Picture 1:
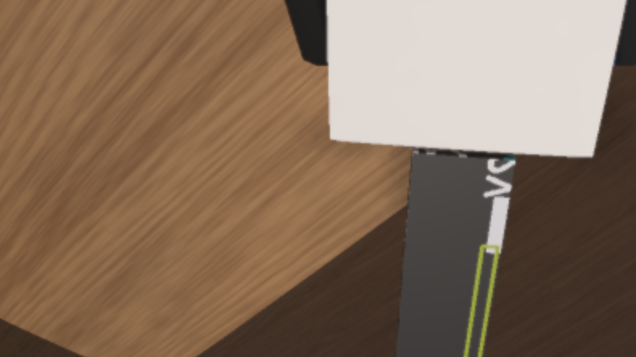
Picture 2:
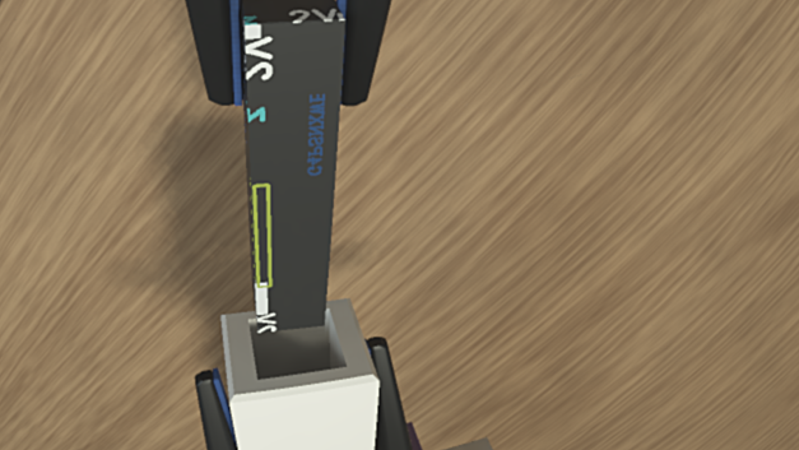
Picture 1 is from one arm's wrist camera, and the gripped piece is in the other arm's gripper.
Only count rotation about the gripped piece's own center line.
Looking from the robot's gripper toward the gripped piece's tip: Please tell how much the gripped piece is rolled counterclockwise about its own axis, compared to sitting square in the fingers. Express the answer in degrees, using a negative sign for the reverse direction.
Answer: +8
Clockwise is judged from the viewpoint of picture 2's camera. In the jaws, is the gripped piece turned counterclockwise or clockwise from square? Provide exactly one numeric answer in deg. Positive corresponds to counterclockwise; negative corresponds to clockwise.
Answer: +8
